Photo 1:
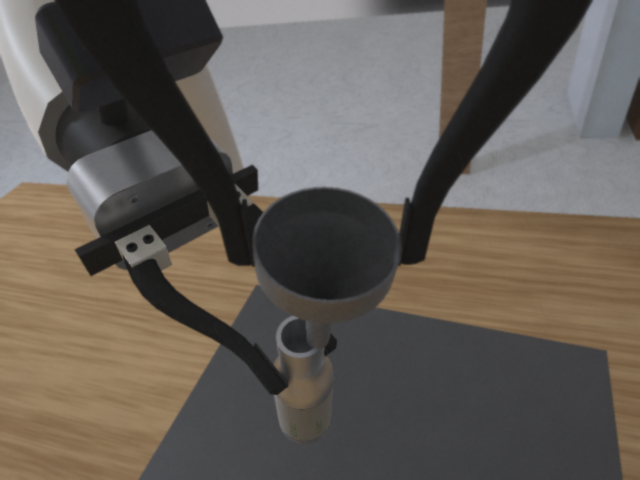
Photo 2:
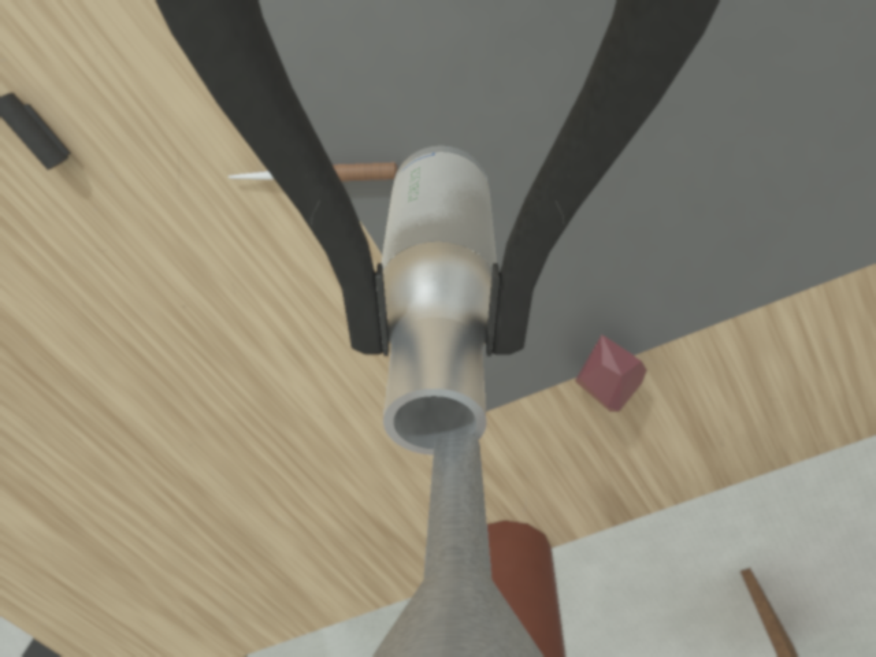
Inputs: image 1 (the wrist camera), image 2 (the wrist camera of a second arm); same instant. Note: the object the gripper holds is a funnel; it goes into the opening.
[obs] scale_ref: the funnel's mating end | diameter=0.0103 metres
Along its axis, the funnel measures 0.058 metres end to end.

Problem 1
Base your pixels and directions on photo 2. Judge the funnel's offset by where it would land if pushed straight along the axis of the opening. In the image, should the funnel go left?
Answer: Yes

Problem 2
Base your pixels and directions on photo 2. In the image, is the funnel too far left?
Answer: No

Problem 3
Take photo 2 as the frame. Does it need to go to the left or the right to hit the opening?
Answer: left

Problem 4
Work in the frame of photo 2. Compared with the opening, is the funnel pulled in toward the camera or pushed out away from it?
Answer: Pushed out

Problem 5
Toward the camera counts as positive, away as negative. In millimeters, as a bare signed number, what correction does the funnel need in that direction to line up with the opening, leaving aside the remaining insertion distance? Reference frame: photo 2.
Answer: 5

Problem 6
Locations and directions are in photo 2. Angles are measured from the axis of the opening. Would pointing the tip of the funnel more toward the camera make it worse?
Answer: Yes
